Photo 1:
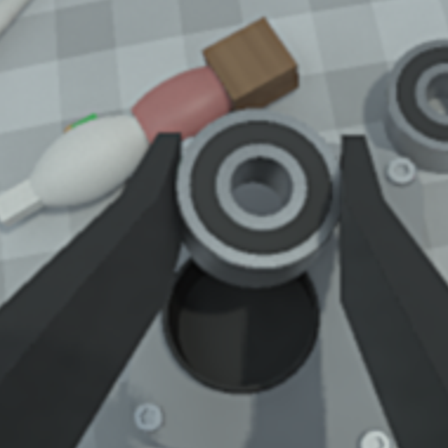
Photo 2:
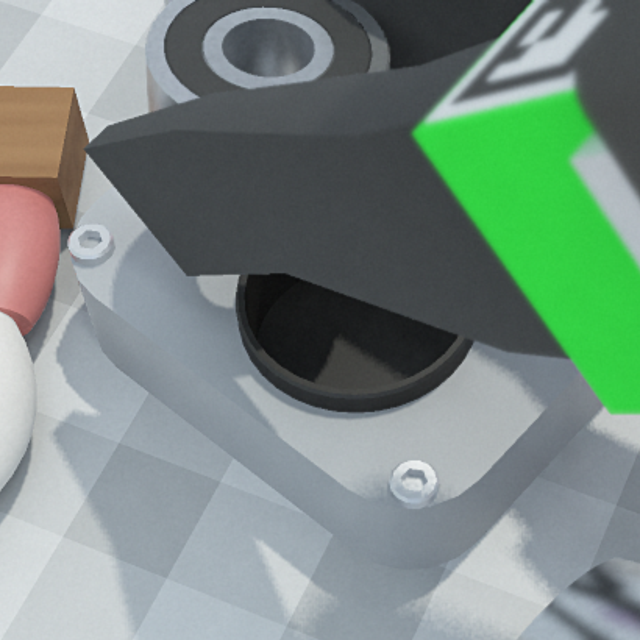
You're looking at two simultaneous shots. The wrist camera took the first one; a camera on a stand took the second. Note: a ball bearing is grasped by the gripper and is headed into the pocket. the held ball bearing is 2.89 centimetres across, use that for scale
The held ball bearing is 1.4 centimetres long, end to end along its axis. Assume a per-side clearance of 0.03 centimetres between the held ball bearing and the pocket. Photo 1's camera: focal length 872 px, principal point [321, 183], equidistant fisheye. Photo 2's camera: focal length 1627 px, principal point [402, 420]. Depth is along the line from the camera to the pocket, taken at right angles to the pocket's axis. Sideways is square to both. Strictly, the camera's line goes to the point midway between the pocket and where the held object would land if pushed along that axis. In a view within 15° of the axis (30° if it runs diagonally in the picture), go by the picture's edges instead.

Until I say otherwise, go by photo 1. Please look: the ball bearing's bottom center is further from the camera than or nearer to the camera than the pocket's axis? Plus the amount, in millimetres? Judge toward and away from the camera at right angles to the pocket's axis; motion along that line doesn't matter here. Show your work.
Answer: Photo 1: bottom at [253, 211], pocket at [239, 313]
Photo 2: bottom at [266, 135], pocket at [357, 292]
Let g be the gap along the axis, d the offset away from photo 1's camera, and s the offset to the right in photo 1
s ≈ 9.3 mm
In photo 1 it looks 15.6 mm out along the axis: 0.23 g + 0.97 d - 0.11 s = 15.6
In photo 2 it looks 20.3 mm out along the axis: 0.58 g + 0.25 d + 0.78 s = 20.3
Solving: g = 16.8 mm, d = 13.1 mm
Answer: Further, 13.1 mm
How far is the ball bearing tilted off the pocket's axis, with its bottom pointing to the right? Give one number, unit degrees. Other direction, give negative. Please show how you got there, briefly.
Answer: Bottom at [253, 211]
10 mm back along its center line: [259, 193]
If it were straight, that would be at [248, 192]
The difference has a component of 9.7 px to the right
At about 5.75 px/mm, that's 9.7 / 5.75 = 1.7 mm
Its tail end leans asin(1.7 / 10) = 10° that way, so its bottom points to the left
Answer: -10
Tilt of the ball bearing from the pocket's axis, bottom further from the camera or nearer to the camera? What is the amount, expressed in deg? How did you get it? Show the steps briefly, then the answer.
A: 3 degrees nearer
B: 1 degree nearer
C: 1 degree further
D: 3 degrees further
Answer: Bottom at [253, 211]
10 mm back along its center line: [259, 193]
If it were straight, that would be at [248, 192]
The difference has a component of 3.5 px nearer to the camera
At about 5.41 px/mm, that's 3.5 / 5.41 = 0.6 mm
Its tail end leans asin(0.6 / 10) = 3° that way, so its bottom points further from the camera
Answer: D
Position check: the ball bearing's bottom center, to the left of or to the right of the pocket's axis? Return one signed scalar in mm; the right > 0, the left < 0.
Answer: 9.3
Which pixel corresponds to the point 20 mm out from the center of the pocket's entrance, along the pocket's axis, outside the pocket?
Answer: [228, 290]
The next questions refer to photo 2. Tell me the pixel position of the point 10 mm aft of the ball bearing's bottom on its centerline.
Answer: [267, 71]
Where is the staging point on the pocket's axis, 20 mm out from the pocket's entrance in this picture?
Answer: [350, 195]
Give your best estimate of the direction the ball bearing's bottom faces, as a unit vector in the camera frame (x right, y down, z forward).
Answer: [-0.08, 0.63, 0.77]
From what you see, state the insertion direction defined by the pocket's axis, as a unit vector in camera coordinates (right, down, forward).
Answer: [0.02, 0.51, 0.86]
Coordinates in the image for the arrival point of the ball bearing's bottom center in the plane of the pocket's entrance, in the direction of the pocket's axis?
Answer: [278, 219]
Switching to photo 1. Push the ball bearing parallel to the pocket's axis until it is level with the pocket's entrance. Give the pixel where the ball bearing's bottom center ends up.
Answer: [261, 237]
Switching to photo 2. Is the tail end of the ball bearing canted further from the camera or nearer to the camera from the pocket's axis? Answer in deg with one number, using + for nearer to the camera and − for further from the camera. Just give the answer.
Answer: -8
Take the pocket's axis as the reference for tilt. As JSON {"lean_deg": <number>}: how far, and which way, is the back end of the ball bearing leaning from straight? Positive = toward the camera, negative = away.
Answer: {"lean_deg": -8}
